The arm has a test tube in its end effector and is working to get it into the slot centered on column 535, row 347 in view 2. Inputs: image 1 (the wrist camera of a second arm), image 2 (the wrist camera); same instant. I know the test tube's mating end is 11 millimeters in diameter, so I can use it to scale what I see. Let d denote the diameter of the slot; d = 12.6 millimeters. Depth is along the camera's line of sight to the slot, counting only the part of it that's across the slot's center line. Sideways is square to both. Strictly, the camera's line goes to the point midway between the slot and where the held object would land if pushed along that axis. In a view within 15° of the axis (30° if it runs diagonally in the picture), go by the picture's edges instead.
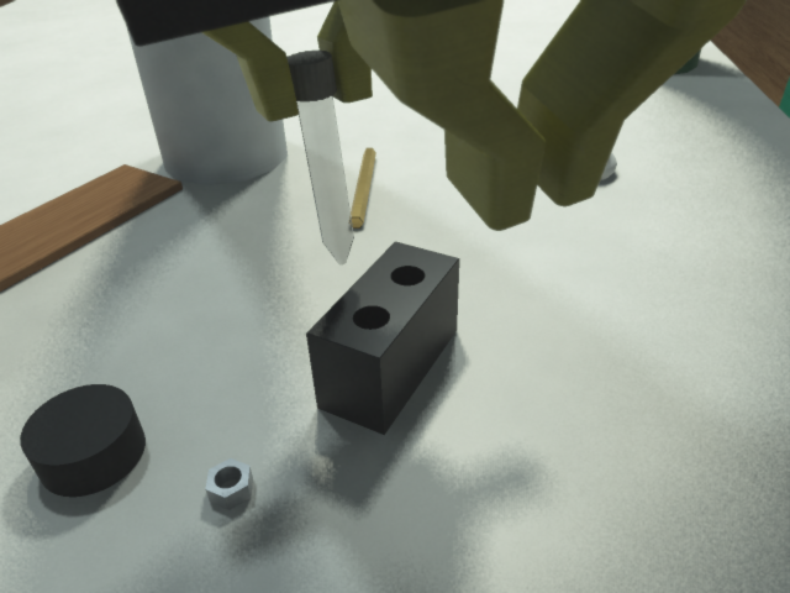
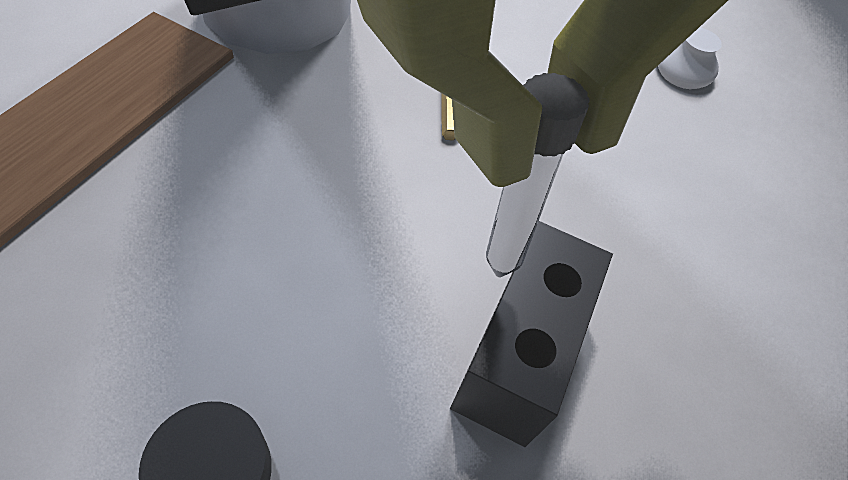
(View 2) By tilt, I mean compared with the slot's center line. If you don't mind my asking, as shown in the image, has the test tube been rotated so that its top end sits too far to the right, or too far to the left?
Its top end sits 3.0° too far to the left.
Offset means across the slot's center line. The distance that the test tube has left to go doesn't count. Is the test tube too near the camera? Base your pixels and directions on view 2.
No
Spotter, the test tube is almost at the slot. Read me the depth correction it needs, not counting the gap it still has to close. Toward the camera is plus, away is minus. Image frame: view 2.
+11.7 mm
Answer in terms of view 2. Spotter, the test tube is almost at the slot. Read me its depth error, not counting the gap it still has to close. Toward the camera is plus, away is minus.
-11.7 mm
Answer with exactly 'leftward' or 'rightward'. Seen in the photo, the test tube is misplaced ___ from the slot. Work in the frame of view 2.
leftward
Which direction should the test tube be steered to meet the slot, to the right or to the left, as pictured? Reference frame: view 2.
It should be steered to the right.
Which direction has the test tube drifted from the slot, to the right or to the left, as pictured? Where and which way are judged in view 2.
It has drifted to the left.
